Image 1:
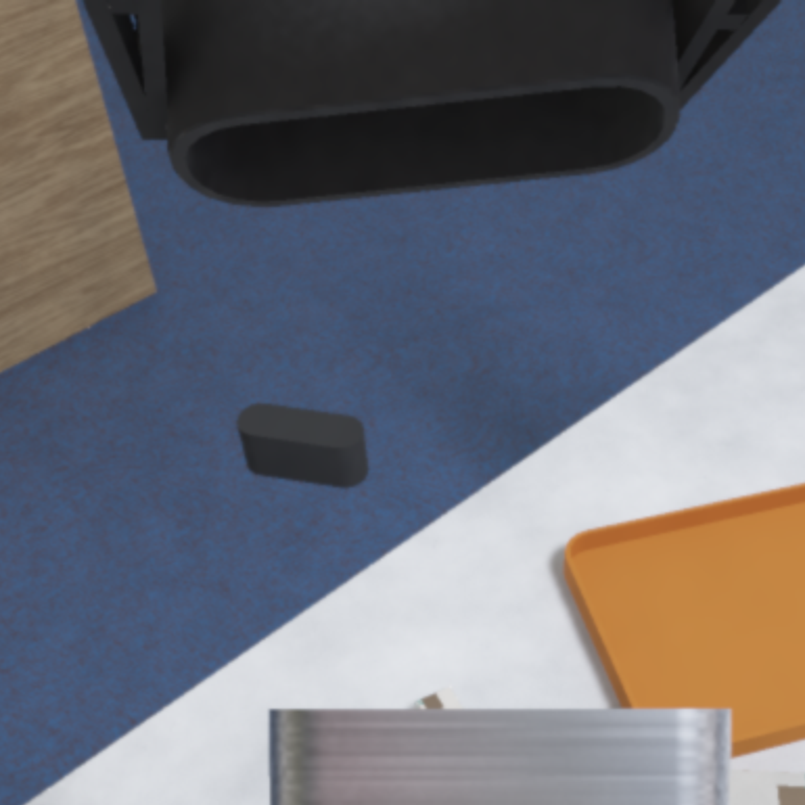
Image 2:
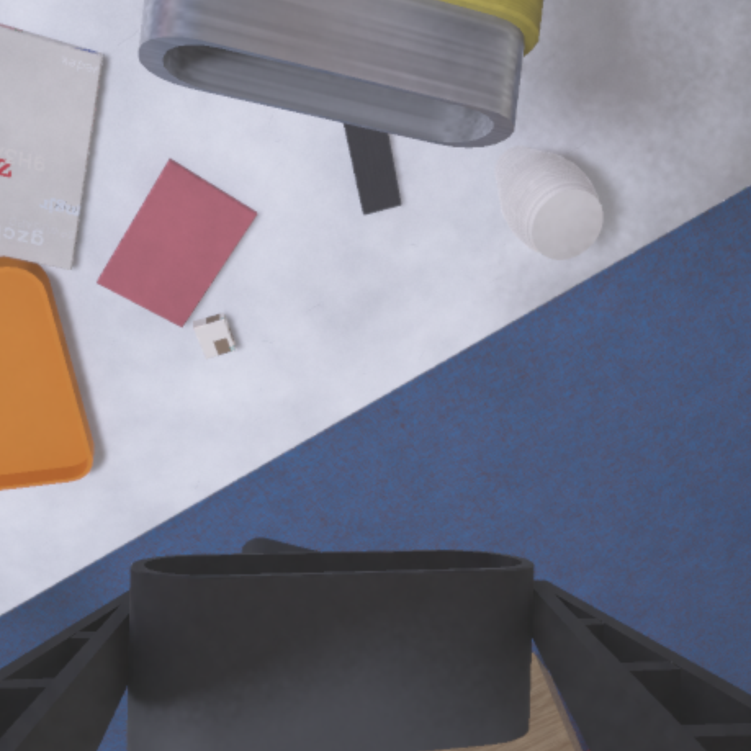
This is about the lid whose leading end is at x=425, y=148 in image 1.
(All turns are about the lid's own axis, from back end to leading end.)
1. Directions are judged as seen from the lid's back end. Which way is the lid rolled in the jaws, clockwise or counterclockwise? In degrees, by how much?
clockwise, 17°

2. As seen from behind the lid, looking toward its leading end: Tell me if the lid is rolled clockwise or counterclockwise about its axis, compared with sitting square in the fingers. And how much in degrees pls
clockwise, 17°

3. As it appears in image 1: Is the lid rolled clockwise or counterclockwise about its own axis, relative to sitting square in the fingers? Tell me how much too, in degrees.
counterclockwise, 17°

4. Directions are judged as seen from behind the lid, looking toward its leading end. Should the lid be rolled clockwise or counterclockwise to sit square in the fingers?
counterclockwise
